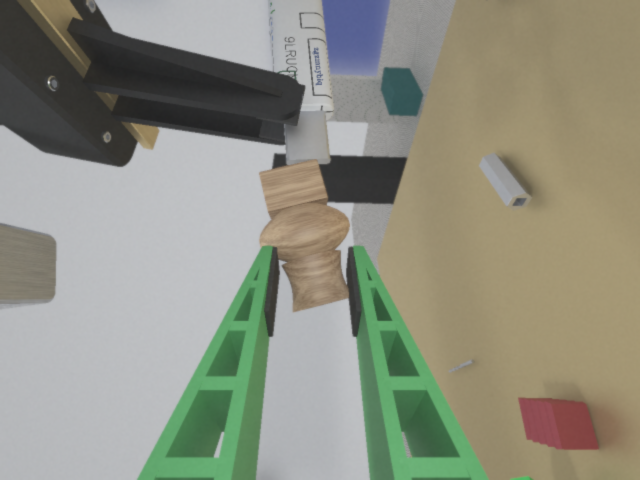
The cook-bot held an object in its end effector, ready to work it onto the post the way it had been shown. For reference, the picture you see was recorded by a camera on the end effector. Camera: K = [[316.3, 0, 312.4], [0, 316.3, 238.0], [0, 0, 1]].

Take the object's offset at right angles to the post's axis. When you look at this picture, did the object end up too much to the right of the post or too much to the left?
left
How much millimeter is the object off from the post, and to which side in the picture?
8.3 mm to the left
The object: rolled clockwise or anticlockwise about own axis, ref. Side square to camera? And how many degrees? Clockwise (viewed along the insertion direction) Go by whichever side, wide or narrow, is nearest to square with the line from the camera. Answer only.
Clockwise, 2°
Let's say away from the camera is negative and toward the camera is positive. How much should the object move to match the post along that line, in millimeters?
-2.5 mm
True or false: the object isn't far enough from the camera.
True
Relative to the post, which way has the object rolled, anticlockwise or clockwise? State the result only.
Anticlockwise
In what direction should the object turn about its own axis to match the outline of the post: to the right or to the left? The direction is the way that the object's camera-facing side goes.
Right
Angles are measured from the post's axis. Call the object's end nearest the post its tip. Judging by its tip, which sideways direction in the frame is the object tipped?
Left
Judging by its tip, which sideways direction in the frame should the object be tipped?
Right
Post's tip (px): (308, 161)
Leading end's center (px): (288, 170)
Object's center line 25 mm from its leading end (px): (303, 228)
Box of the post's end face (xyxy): [286, 158, 330, 165]
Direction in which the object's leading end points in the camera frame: [-0.25, -0.94, 0.23]
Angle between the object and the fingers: 38°
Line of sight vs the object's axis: 64°
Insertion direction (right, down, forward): [-0.08, -0.97, 0.25]
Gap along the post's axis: 4.5 mm
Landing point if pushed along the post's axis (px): (288, 160)
